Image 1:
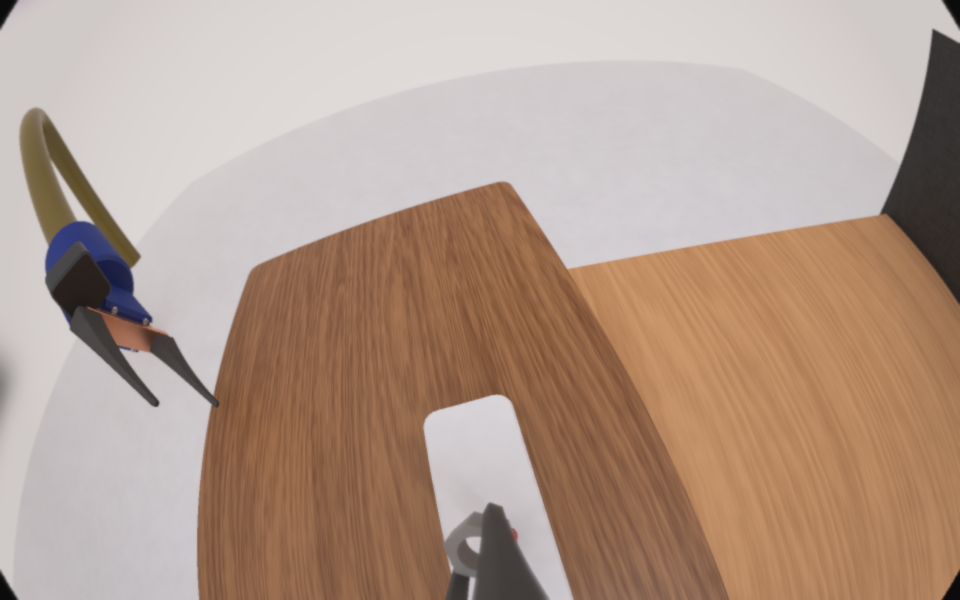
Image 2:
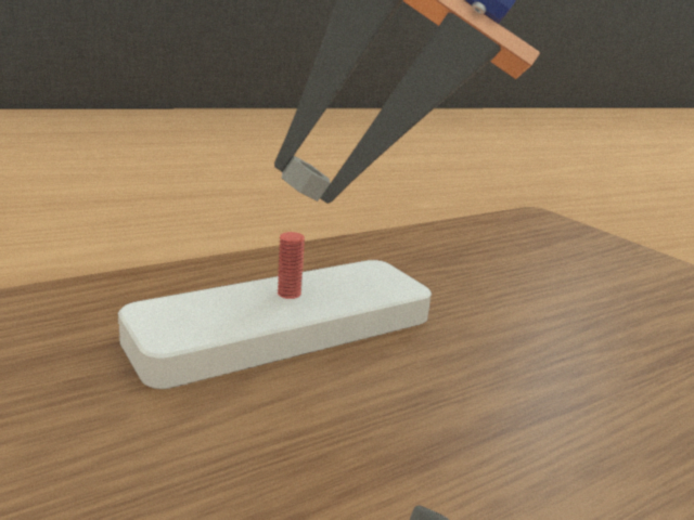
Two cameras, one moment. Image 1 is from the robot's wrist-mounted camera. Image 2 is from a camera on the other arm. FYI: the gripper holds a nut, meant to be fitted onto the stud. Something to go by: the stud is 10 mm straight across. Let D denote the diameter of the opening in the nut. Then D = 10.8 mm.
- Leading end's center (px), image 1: (485, 539)
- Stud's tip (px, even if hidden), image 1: (497, 535)
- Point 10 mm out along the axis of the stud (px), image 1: (492, 534)
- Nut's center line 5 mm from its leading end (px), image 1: (481, 547)
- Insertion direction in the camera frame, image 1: [0.18, 0.65, 0.74]
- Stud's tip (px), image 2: (292, 235)
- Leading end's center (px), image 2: (299, 187)
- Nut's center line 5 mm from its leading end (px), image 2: (306, 176)
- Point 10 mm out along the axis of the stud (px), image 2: (293, 211)
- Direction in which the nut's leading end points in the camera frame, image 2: [-0.56, 0.80, 0.21]
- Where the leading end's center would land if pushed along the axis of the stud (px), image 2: (296, 236)
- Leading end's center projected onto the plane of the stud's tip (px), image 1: (495, 540)
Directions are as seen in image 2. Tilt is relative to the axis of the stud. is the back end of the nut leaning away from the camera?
yes
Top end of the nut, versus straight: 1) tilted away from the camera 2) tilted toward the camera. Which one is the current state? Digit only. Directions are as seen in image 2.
1
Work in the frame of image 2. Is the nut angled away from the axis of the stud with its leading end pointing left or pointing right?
Left
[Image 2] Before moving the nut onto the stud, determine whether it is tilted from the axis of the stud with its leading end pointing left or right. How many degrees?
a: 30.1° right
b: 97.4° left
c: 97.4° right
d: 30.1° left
d
